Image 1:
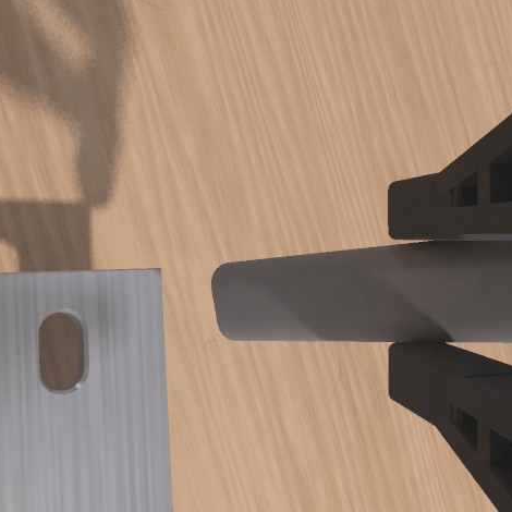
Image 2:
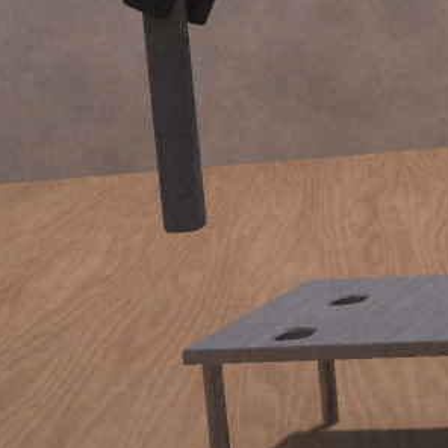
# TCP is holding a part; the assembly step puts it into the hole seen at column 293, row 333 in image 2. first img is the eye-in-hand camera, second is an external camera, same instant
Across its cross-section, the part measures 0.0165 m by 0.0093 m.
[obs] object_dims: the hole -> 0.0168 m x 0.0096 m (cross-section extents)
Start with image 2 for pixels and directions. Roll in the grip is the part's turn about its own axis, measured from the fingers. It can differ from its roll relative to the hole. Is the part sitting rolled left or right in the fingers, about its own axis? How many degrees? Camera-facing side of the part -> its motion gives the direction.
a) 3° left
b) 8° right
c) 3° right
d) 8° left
b
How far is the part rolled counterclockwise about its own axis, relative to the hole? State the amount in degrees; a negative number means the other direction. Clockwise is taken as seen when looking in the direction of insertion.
+8
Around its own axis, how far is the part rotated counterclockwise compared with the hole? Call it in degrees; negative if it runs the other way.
+8
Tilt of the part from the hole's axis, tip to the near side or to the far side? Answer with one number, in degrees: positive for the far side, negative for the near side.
-1
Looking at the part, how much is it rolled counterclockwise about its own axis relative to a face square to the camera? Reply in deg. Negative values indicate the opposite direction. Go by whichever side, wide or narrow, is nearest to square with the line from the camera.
-12
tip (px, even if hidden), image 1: (230, 301)
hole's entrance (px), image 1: (63, 351)
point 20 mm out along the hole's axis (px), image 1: (106, 351)
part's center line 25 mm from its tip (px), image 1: (306, 297)
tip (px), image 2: (185, 229)
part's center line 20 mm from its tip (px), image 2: (178, 150)
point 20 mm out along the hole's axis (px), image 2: (286, 256)
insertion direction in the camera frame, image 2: [0.08, 0.98, 0.16]
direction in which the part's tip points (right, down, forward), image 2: [0.08, 0.99, 0.15]
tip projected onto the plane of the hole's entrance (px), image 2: (197, 342)
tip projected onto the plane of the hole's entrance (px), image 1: (160, 306)
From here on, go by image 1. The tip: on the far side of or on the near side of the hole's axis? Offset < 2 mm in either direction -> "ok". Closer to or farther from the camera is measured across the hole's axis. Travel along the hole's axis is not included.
far side
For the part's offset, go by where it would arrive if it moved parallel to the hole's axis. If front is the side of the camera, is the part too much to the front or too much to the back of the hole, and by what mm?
Too much to the back, 22.8 mm.
